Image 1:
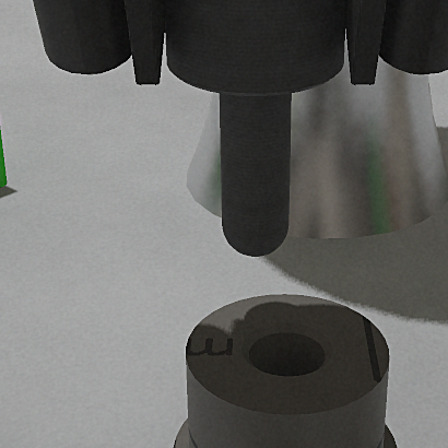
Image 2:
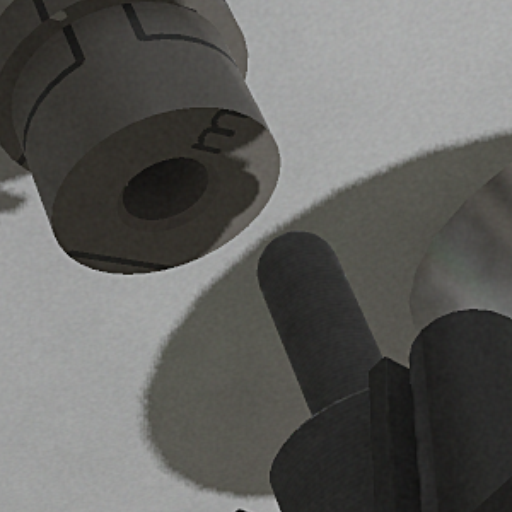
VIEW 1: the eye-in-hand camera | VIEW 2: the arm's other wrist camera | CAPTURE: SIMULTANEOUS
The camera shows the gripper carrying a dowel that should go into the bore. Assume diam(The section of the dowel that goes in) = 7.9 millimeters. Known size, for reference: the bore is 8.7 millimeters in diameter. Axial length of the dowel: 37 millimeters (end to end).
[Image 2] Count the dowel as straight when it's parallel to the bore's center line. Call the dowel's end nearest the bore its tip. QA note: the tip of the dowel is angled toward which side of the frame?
Right
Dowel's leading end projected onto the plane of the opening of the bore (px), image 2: (257, 184)
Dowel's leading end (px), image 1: (255, 251)
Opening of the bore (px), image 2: (168, 195)
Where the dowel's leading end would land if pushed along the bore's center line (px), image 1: (255, 306)
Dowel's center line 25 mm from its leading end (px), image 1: (255, 53)
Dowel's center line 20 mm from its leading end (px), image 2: (356, 408)
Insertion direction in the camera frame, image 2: [-0.37, -0.77, 0.52]
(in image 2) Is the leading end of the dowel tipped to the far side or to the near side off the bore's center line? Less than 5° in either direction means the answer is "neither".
neither
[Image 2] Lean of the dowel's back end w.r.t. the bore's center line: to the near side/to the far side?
Near side
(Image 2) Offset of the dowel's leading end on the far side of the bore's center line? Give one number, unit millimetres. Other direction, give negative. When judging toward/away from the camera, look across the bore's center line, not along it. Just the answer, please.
+4
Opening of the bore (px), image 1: (287, 348)
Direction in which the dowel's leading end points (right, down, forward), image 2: [-0.33, -0.76, 0.56]
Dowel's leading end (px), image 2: (285, 242)
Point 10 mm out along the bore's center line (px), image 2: (202, 273)
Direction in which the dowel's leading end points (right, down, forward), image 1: [0.00, 0.89, 0.45]
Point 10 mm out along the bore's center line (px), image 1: (288, 272)
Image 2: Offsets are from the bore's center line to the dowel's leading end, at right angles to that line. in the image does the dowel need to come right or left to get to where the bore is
left
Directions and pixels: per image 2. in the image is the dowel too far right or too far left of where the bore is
too far right
